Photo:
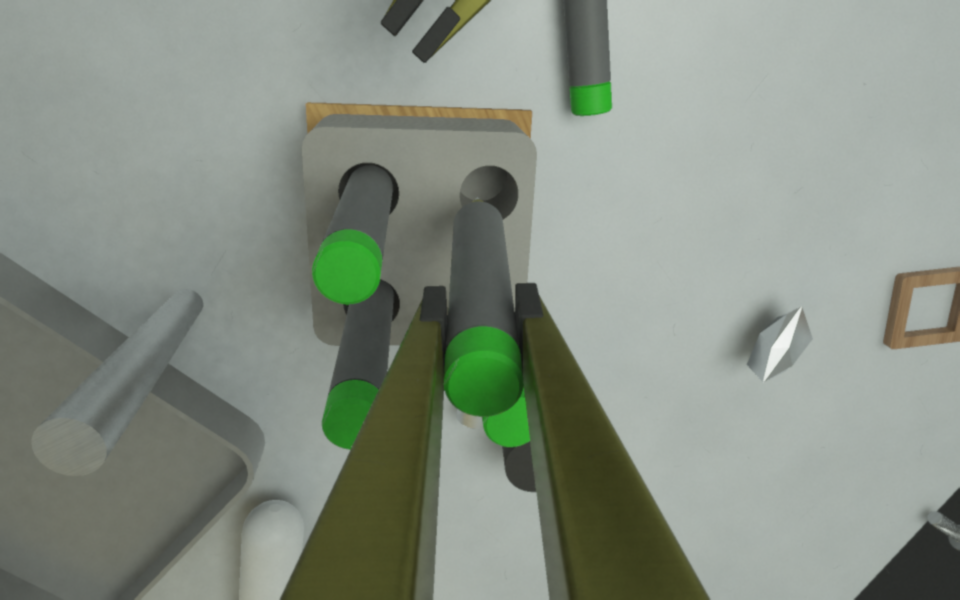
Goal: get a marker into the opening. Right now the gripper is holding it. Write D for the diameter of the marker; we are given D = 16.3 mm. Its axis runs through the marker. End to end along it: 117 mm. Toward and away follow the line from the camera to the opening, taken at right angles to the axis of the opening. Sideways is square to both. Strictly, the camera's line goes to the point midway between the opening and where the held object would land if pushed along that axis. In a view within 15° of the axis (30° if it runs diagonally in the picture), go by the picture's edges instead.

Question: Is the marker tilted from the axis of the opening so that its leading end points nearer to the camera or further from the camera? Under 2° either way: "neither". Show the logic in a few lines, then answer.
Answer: Leading end at [477, 199]
50 mm back along its center line: [479, 255]
If it were straight, that would be at [492, 242]
The difference has a component of 7.4 px further from the camera
At about 3.24 px/mm, that's 7.4 / 3.24 = 2.3 mm
Its tail end leans asin(2.3 / 50) = 3° that way, so its leading end points nearer to the camera
Final answer: nearer

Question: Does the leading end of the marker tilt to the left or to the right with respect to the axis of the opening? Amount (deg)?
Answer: right, 6°
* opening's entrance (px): [489, 195]
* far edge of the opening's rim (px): [499, 221]
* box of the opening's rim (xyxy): [459, 165, 518, 223]
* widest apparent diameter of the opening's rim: 60 px
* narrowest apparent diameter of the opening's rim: 57 px
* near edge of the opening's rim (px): [478, 167]
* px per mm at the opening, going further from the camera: 2.7
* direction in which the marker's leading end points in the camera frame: [-0.01, -0.46, 0.89]
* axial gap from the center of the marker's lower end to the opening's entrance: 2.1 mm
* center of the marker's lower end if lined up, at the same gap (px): [489, 196]
